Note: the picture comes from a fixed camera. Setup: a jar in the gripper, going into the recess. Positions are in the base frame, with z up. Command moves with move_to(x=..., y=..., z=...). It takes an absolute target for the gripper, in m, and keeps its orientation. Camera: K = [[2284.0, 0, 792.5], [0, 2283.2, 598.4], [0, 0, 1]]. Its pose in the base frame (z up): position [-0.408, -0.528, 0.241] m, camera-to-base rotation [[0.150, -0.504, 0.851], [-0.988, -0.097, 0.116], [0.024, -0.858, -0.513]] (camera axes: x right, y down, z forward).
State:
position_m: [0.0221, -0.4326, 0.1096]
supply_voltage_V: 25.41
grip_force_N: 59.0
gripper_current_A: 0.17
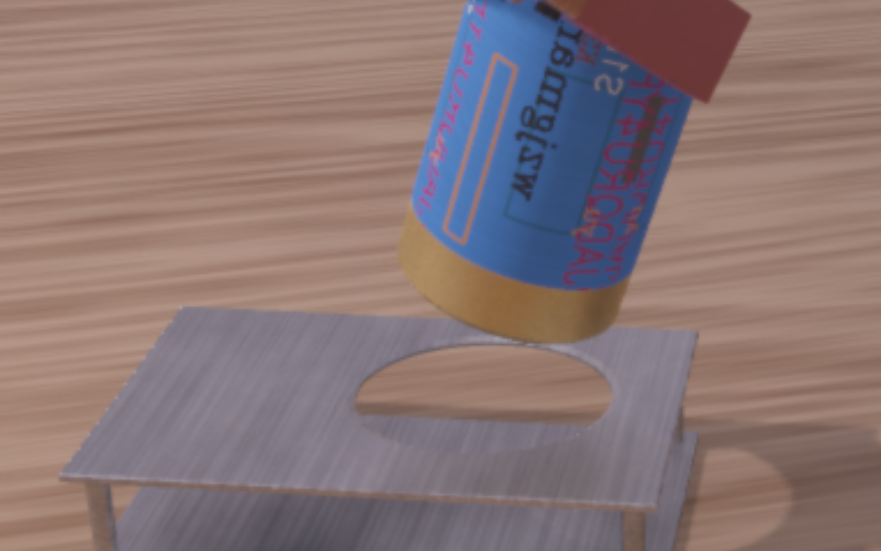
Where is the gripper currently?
[0.0221, -0.4326, 0.1096]

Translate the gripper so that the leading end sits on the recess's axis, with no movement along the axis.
move_to(x=0.0232, y=-0.4263, z=0.1096)

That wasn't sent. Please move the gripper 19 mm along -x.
move_to(x=0.0031, y=-0.4326, z=0.1096)
